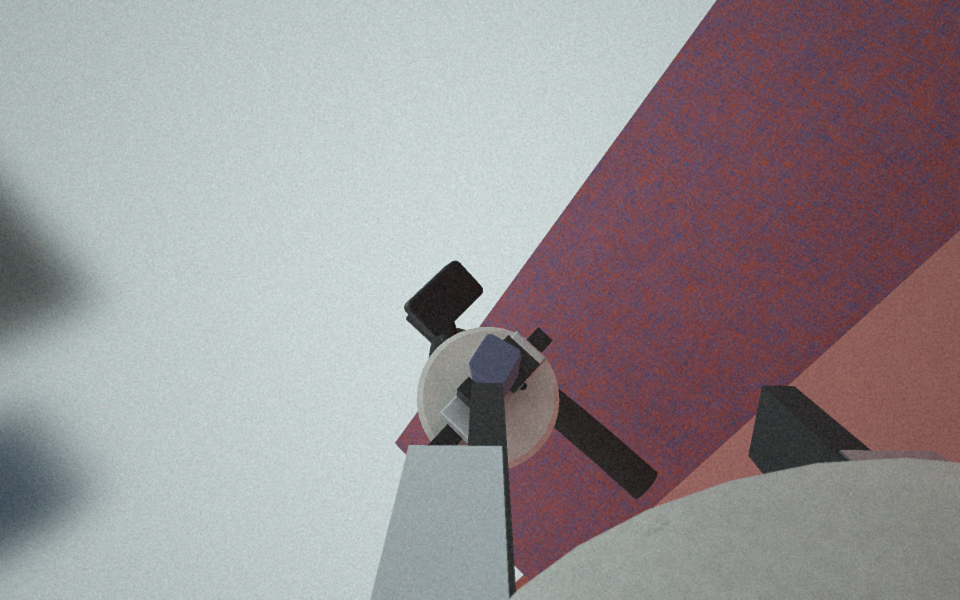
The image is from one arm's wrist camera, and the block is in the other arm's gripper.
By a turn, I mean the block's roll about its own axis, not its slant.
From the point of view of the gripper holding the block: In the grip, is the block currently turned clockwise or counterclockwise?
Clockwise
